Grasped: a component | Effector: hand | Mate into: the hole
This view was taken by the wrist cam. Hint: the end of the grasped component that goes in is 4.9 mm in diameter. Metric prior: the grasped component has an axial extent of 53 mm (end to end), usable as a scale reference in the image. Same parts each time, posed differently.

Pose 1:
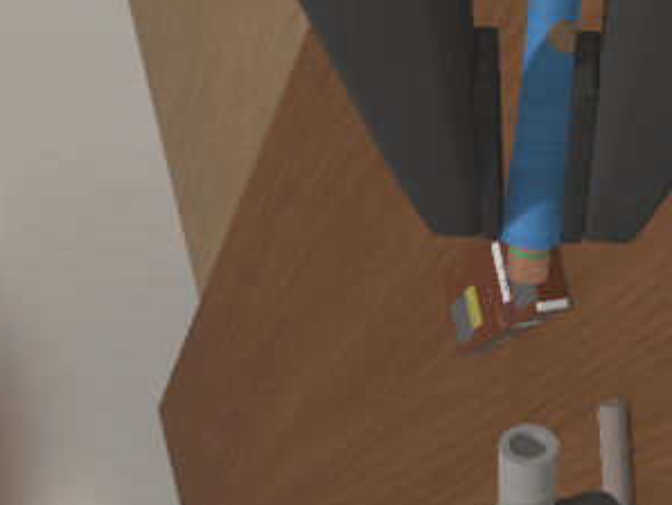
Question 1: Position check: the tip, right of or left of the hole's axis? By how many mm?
Left, 1 mm

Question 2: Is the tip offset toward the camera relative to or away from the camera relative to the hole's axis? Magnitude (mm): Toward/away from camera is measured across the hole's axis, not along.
Toward, 1 mm

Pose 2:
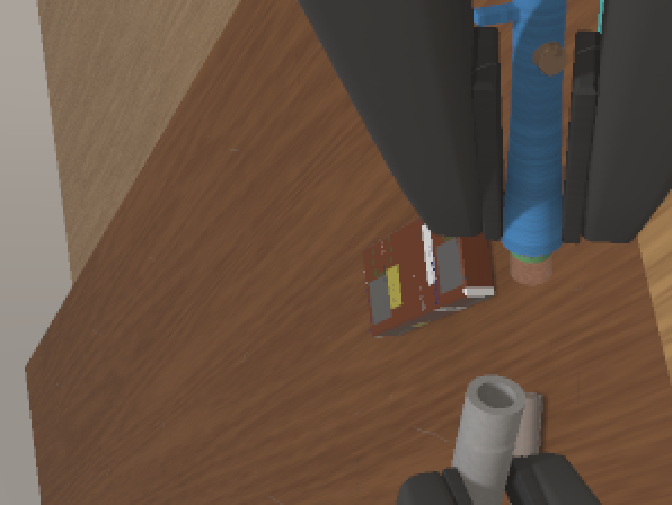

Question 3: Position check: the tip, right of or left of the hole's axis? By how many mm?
Right, 1 mm

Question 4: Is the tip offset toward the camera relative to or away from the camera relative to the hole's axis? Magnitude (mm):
Toward, 4 mm

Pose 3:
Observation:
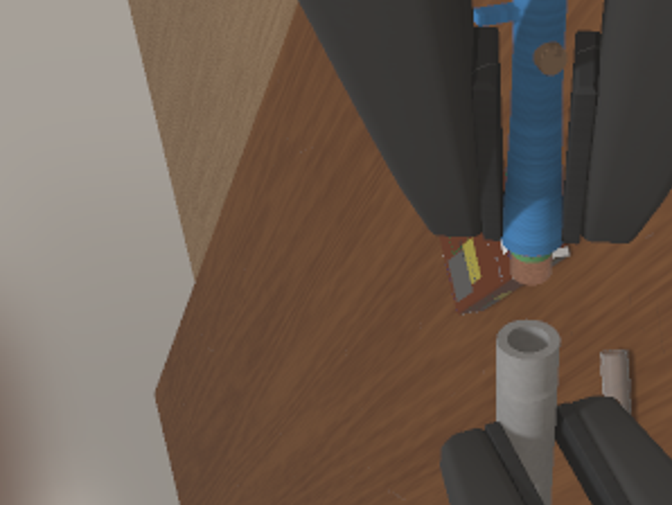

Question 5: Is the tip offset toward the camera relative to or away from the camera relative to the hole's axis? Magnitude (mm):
Toward, 2 mm

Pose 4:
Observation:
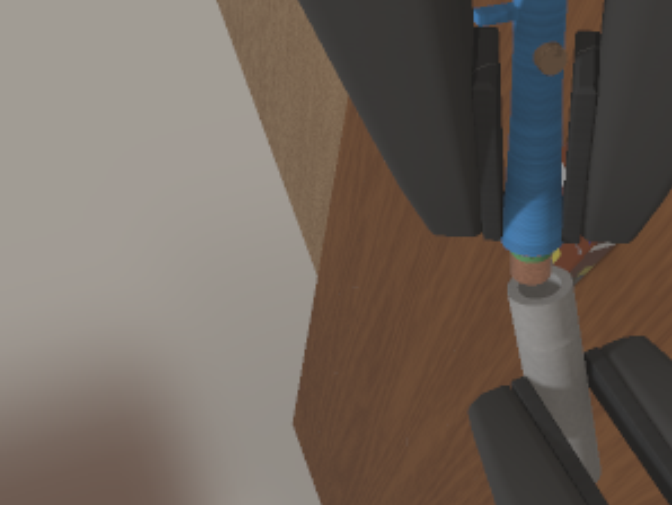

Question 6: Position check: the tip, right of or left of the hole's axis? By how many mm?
Left, 1 mm

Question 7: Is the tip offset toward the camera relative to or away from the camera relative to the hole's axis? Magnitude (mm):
Toward, 1 mm
